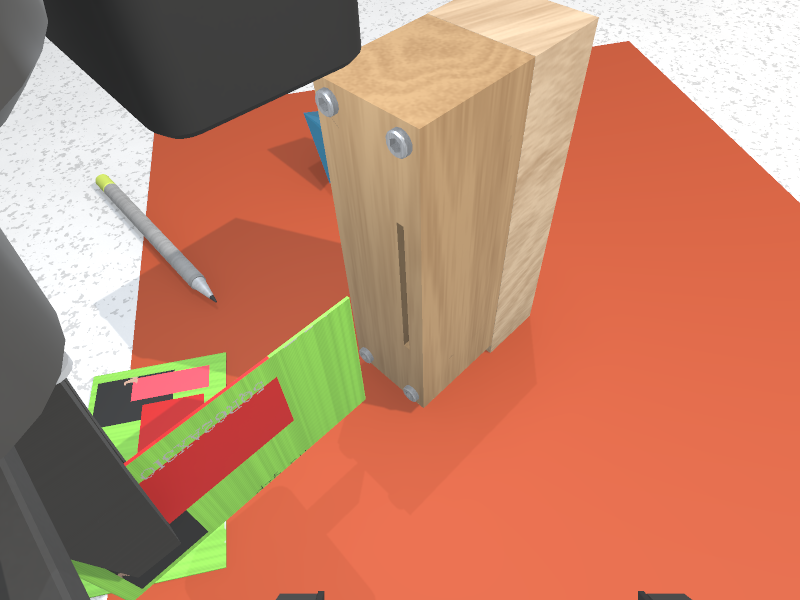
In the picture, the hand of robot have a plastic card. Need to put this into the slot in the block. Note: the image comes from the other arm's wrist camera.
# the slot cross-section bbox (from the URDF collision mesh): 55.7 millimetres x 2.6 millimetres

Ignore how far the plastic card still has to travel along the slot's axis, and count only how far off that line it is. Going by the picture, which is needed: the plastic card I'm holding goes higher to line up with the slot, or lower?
higher
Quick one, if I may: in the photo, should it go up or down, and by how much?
Up, 5.3 mm
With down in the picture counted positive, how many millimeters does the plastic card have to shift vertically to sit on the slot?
-5.3 mm
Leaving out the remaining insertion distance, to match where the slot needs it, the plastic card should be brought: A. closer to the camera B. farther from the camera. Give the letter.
A
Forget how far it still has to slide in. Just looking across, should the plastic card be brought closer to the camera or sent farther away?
closer
